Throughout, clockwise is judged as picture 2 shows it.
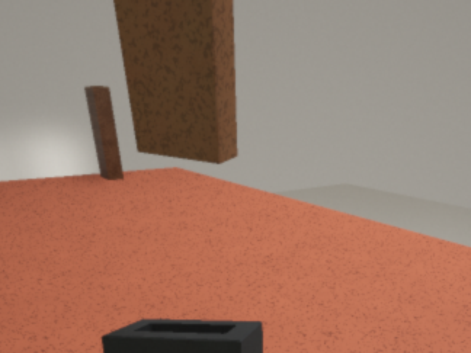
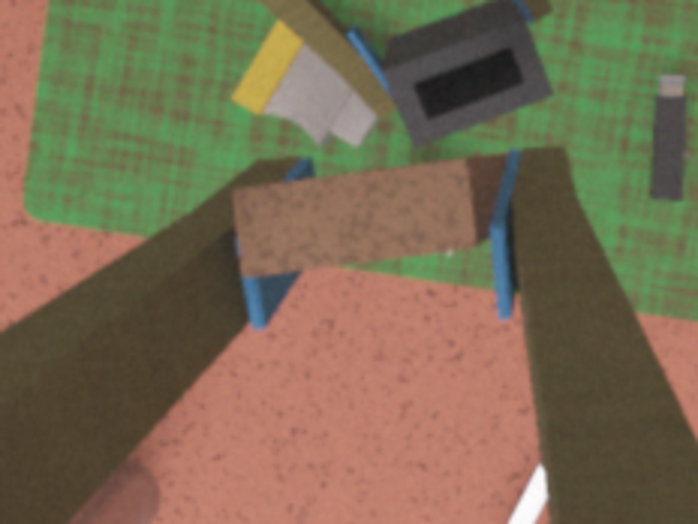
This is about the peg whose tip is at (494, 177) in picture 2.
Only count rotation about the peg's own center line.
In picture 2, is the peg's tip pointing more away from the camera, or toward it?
Away

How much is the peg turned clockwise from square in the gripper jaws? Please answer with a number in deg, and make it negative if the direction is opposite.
-5
